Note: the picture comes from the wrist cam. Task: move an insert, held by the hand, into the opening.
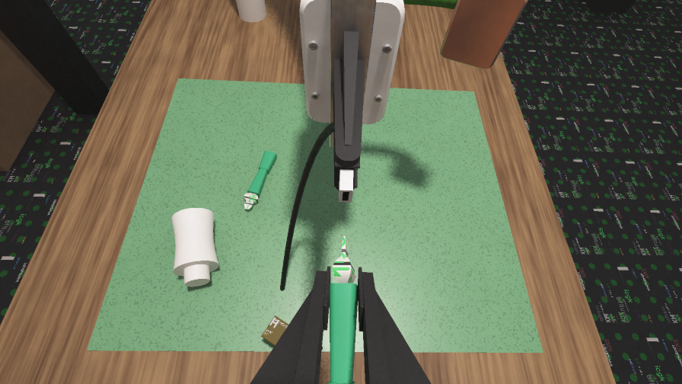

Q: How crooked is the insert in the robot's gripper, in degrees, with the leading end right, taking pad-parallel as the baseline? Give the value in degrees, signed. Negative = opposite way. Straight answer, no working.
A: 0
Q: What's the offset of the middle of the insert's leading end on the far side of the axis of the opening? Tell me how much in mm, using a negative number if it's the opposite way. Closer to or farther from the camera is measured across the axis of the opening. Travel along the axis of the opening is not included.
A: 0
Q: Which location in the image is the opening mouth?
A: (345, 196)
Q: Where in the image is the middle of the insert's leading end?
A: (345, 237)
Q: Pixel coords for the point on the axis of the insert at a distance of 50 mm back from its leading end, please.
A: (341, 373)
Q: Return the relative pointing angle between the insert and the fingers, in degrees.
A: 44°
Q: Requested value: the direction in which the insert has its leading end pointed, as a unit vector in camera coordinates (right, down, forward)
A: [0.03, -0.91, 0.42]
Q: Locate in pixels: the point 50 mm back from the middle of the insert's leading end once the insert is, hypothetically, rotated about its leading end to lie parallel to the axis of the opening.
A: (342, 373)
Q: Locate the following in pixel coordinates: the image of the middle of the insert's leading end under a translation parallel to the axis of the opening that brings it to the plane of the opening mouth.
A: (346, 196)
